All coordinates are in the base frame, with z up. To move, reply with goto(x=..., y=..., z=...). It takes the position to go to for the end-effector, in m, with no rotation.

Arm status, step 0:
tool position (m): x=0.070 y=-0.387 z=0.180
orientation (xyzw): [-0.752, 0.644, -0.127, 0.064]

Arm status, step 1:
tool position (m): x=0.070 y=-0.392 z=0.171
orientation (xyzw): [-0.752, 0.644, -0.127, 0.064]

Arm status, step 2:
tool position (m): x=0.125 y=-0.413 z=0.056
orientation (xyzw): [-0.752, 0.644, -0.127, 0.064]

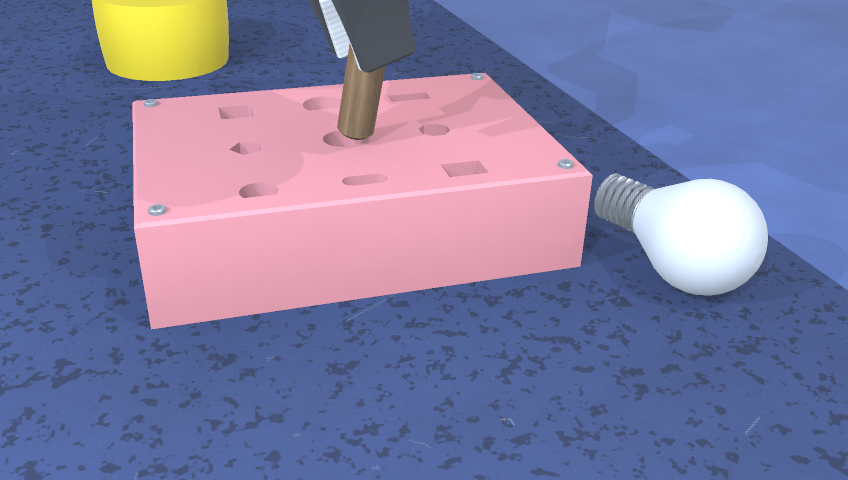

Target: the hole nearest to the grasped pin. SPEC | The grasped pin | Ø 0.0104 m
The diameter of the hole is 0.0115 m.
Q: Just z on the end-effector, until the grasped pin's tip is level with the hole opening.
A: goto(x=0.125, y=-0.413, z=0.053)
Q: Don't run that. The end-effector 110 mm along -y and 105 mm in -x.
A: goto(x=0.020, y=-0.523, z=0.056)
